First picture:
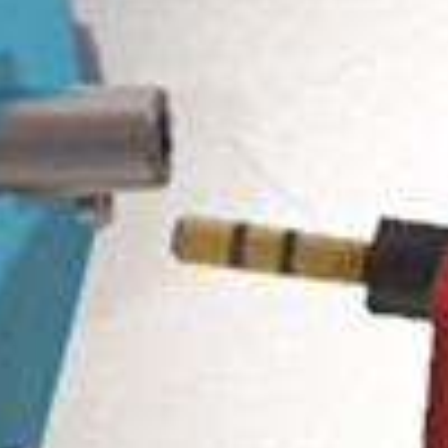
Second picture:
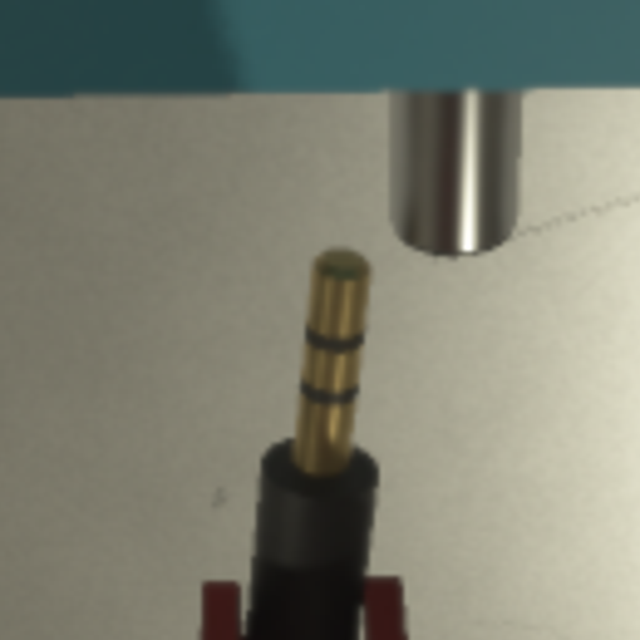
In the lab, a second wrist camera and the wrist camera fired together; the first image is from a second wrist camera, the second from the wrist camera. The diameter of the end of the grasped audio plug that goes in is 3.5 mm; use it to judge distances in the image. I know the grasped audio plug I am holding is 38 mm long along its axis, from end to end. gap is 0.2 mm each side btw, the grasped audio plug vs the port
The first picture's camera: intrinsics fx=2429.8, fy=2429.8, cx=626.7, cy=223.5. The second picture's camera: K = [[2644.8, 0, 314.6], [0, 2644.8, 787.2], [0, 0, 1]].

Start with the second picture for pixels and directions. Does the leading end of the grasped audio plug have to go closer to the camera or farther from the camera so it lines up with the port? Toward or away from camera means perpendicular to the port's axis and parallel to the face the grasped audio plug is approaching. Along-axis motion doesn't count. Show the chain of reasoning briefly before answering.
The second picture: tip at (343, 257), port at (453, 221)
The first picture: tip at (175, 237), port at (163, 137)
Let g be the gap along the axis, d the offset away from the second picture's camera, and s the offset to the right in the second picture
s ≈ -6.4 mm
In the second picture it looks 2.1 mm out along the axis: 0.84 g - 0.55 d - 0.01 s = 2.1
In the first picture it looks 0.6 mm out along the axis: 0.98 g + 0.15 d - 0.11 s = 0.6
Solving: g = 0.4 mm, d = -3.1 mm
Final answer: Farther
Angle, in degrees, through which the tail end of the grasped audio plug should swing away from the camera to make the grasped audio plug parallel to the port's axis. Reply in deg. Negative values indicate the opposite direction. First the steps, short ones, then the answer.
Tip at (343, 257)
20 mm back along its center line: (311, 550)
If it were straight, that would be at (346, 528)
The difference has a component of 25.4 px closer to the camera
At about 10.36 px/mm, that's 25.4 / 10.36 = 2.5 mm
Its tail end leans asin(2.5 / 20) = 7° that way, so its tip points farther from the camera
Final answer: 7
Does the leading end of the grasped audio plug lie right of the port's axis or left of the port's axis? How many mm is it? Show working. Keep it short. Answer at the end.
Tip at (343, 257), port at (453, 221)
Gap along the axis ≈ 0.3 mm
Pushed straight in, it lands at (342, 252)
Its miss has a component of 110.5 px left
Scale that way ≈ 17.4 px/mm
Offset = 110.5 / 17.4 = 6.4 mm
Final answer: Left, 6.4 mm
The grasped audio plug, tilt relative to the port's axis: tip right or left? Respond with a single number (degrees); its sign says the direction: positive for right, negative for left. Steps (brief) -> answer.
Tip at (343, 257)
20 mm back along its center line: (311, 550)
If it were straight, that would be at (346, 528)
The difference has a component of 34.4 px left
At about 16.06 px/mm, that's 34.4 / 16.06 = 2.1 mm
Its tail end leans asin(2.1 / 20) = 6° that way, so its tip points right
Final answer: 6
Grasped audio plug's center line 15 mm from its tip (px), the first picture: (387, 266)
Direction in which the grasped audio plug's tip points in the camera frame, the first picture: [-0.99, -0.14, 0.03]
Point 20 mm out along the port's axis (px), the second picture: (447, 492)
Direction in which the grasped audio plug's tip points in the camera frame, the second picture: [0.09, -0.78, -0.62]
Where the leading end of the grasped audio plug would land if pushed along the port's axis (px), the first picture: (170, 237)
